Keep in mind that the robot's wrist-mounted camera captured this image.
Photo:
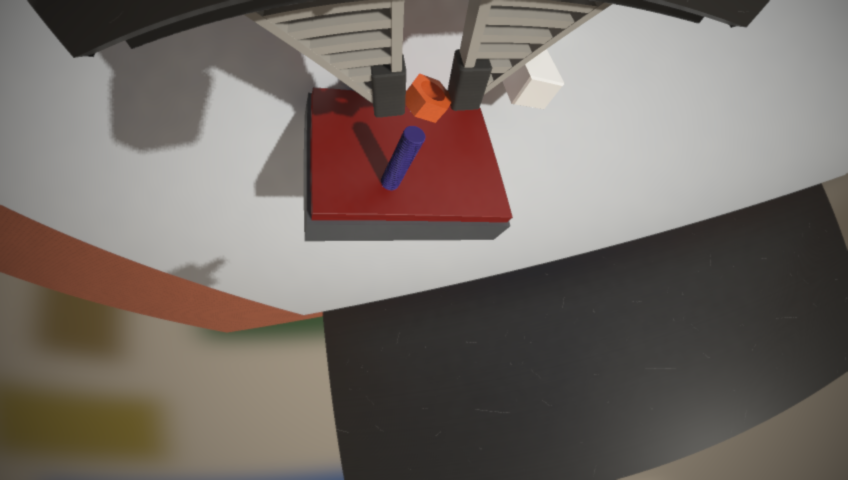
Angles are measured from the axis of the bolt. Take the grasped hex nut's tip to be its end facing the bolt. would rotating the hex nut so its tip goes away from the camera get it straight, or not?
yes

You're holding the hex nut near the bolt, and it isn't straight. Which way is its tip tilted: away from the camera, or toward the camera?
toward

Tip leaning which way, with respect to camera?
Toward the camera.

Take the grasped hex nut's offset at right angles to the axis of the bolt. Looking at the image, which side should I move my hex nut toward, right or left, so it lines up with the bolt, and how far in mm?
Right, 2.5 mm

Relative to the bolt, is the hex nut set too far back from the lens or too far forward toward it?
Too far forward toward the lens, 1.3 mm.

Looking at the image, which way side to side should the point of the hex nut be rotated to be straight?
Right

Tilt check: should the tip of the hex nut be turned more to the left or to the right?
right
